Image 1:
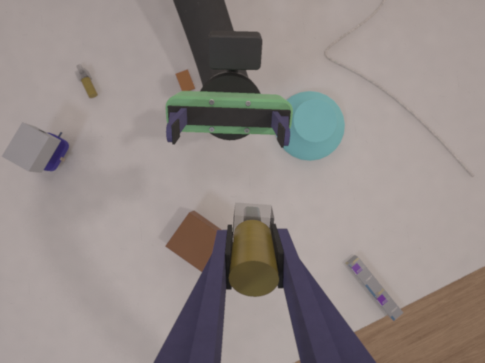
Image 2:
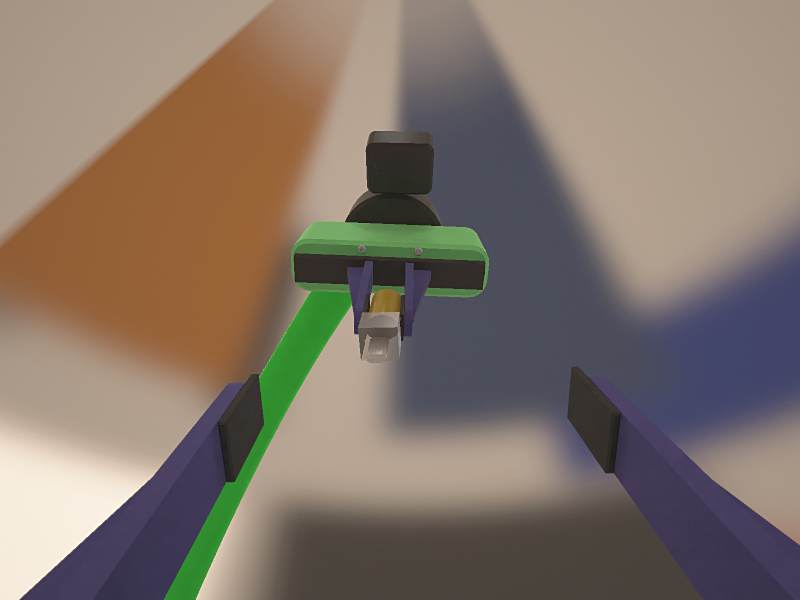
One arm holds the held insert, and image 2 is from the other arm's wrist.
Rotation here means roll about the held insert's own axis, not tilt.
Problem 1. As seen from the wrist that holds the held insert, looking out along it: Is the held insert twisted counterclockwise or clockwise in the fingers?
clockwise

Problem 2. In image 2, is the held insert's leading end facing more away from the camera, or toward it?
toward
